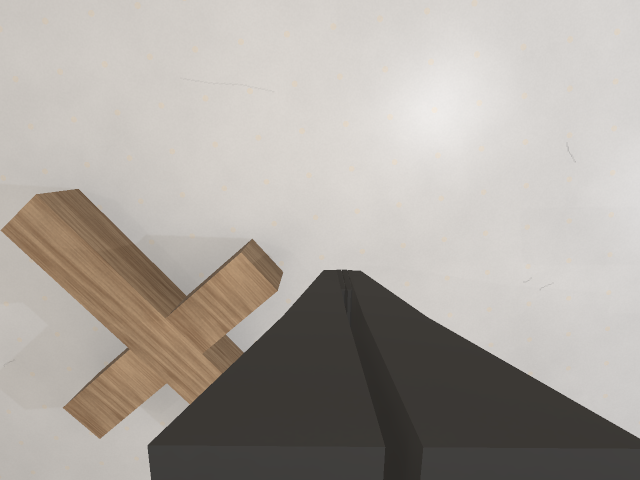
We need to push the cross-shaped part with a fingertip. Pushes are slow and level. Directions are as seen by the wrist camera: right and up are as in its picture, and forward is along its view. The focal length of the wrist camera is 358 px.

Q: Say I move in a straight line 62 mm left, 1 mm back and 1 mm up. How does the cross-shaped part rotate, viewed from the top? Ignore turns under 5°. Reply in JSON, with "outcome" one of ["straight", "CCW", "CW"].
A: {"outcome": "CCW"}
